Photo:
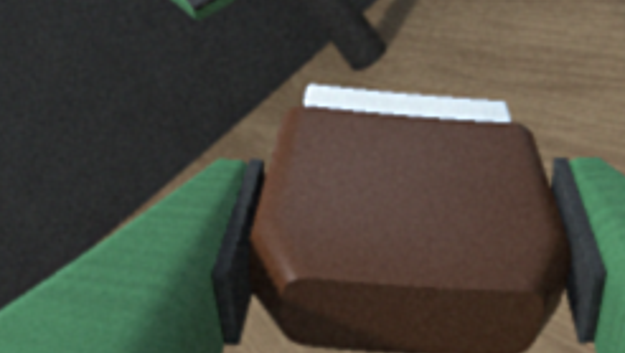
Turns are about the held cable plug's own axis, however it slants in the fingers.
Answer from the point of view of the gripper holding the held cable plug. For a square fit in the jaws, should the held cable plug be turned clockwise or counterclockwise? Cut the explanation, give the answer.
counterclockwise

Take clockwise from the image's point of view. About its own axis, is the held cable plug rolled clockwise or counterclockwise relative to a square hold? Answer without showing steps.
clockwise

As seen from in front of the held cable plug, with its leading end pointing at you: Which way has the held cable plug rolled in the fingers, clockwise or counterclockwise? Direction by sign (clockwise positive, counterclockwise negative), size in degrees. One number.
-7

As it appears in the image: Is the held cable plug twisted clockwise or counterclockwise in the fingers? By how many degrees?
7° clockwise
